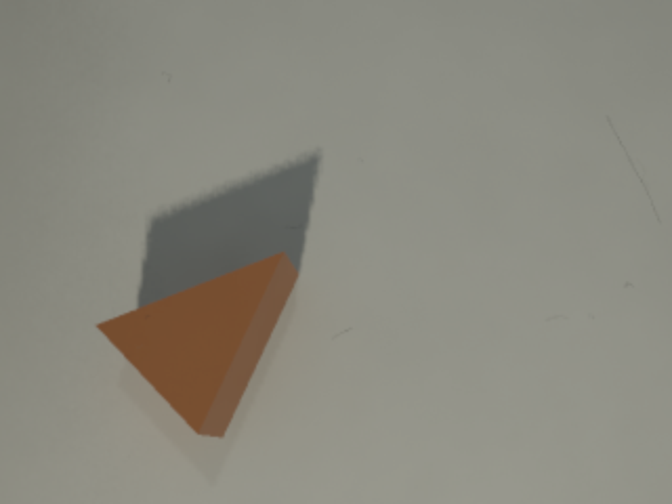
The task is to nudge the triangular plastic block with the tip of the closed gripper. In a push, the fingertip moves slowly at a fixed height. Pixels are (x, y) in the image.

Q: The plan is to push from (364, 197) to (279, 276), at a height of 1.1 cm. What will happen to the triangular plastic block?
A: It slides along with almost no turn.
